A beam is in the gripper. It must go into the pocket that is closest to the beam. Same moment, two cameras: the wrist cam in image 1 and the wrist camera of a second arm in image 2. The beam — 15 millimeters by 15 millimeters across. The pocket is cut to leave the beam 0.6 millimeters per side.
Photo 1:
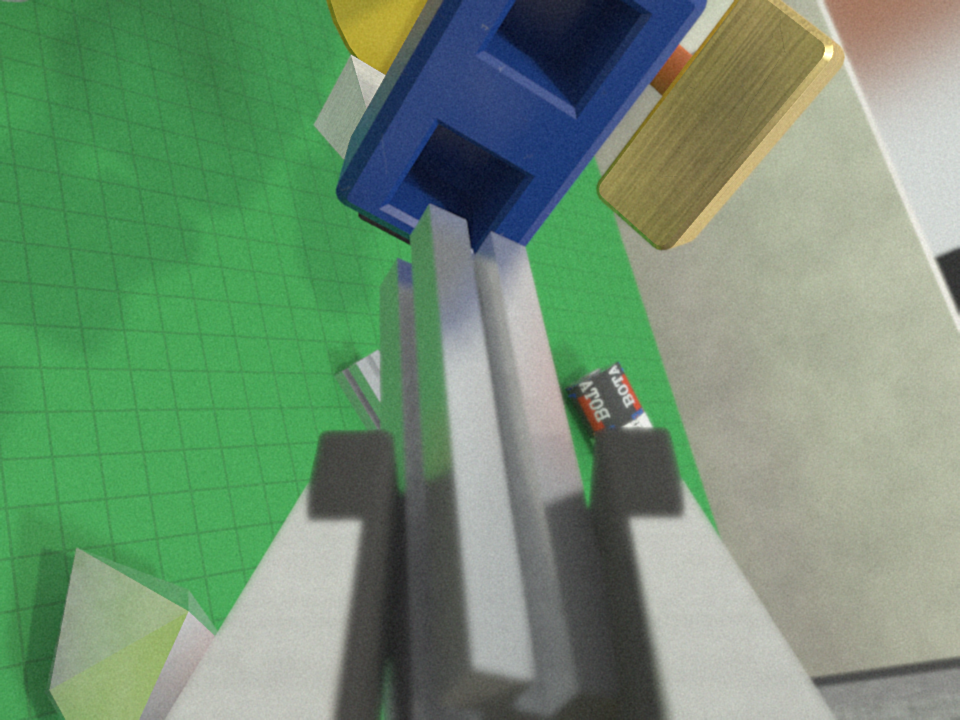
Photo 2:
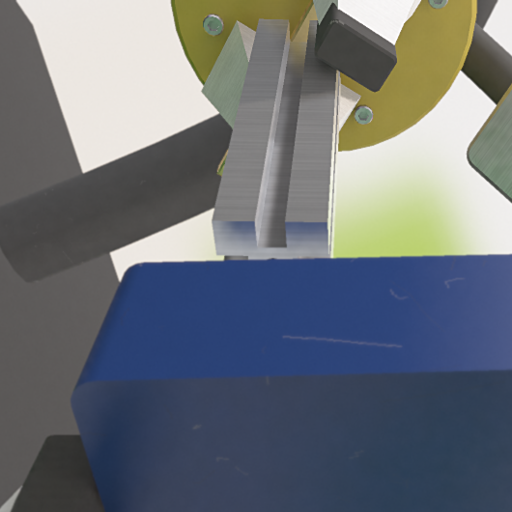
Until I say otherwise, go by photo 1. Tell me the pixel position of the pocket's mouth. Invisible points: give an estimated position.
(456, 192)
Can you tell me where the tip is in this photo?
(451, 267)
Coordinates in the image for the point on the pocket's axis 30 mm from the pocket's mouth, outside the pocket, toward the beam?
(451, 297)
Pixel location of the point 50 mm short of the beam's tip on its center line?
(487, 565)
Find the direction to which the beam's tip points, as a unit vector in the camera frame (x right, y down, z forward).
[-0.09, -0.65, 0.75]
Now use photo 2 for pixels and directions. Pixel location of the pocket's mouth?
(261, 367)
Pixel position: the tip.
(273, 267)
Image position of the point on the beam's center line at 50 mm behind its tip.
(296, 97)
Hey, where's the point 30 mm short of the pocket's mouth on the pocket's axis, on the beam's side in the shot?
(281, 237)
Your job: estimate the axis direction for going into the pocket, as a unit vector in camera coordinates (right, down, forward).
[0.04, 0.60, -0.80]
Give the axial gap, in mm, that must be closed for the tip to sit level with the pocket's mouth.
21.9 mm
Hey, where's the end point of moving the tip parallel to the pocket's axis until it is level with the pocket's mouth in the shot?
(258, 367)
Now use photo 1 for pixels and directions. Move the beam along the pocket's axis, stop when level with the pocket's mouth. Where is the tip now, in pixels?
(455, 194)
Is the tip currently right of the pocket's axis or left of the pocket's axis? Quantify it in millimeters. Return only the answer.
left, 0.2 mm
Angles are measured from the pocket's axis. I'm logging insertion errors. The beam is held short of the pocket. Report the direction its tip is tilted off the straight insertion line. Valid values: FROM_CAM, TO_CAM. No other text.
TO_CAM
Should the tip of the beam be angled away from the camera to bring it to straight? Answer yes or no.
yes
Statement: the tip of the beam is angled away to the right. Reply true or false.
false
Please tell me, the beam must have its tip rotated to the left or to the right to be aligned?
To the right.
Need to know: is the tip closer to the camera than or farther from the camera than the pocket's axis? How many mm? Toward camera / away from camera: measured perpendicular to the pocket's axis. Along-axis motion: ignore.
farther, 0.3 mm
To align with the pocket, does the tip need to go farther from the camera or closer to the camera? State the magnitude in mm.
closer, 0.3 mm
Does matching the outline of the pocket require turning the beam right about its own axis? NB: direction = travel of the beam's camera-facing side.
yes
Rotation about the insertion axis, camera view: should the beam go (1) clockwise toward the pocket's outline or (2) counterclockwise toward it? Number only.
1
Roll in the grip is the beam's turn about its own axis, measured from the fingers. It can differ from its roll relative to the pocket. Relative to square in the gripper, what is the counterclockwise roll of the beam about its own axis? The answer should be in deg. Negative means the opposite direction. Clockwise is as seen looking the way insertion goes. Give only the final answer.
-31
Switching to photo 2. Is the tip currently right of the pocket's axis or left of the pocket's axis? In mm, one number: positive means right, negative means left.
-0.4
